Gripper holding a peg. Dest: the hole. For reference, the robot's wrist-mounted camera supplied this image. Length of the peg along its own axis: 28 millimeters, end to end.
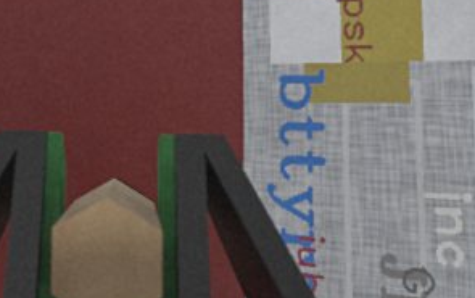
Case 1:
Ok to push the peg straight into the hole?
No. Move the peg 1 mm down in the image. Then guide it straight in.
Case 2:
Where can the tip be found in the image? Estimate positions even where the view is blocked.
(114, 224)
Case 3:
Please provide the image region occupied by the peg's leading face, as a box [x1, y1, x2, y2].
[74, 180, 153, 269]
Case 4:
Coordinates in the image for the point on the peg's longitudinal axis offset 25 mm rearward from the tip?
(107, 256)
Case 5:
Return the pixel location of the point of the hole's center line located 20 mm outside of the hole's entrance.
(111, 244)
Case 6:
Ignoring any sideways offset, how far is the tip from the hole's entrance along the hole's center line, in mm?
Can't tell exactly when looking along the axis: about 3 to 15 mm. A side view would help.
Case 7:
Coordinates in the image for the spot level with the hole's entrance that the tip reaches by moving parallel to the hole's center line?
(115, 215)
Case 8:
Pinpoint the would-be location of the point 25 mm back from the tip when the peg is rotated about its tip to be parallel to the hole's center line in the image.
(107, 256)
